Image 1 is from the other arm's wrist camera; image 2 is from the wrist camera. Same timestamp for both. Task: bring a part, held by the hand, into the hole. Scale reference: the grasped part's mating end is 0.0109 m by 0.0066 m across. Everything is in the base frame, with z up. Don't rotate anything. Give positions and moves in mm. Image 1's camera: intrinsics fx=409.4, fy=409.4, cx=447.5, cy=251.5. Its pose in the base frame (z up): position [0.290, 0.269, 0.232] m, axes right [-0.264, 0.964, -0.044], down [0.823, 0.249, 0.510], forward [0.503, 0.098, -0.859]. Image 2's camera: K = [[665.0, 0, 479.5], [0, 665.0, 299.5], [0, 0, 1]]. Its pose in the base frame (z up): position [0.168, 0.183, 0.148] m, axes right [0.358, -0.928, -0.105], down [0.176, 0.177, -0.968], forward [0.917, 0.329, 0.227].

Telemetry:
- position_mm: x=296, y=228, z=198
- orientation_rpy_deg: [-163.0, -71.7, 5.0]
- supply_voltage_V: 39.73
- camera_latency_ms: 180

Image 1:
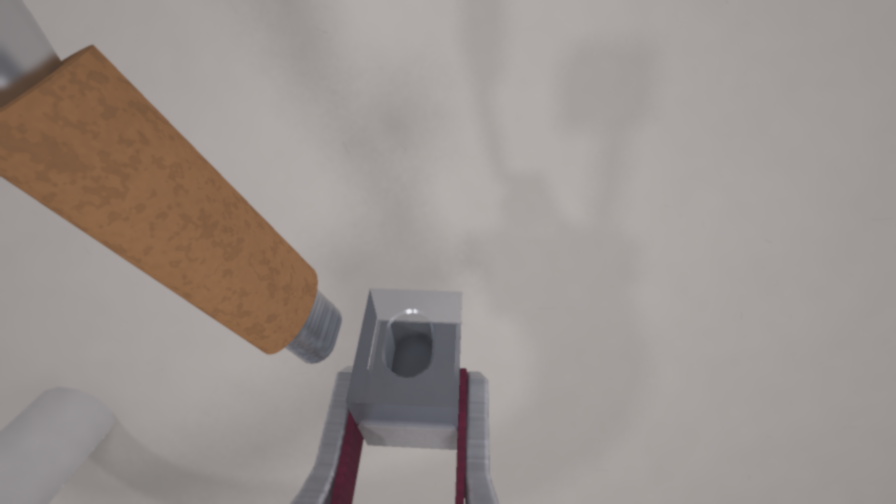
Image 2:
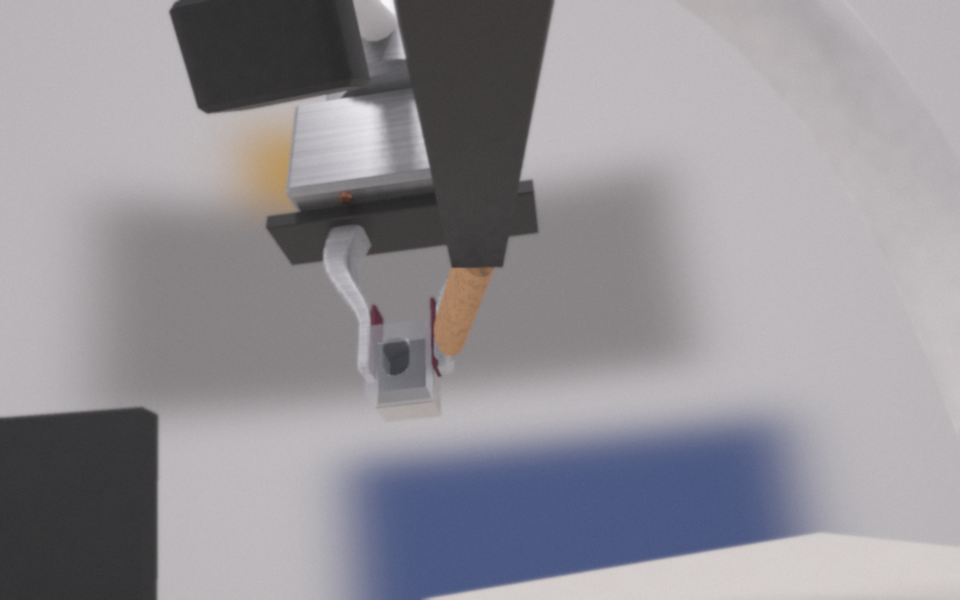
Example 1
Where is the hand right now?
x=296, y=228, z=198
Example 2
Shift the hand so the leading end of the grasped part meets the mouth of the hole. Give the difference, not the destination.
x=-3, y=15, z=-1
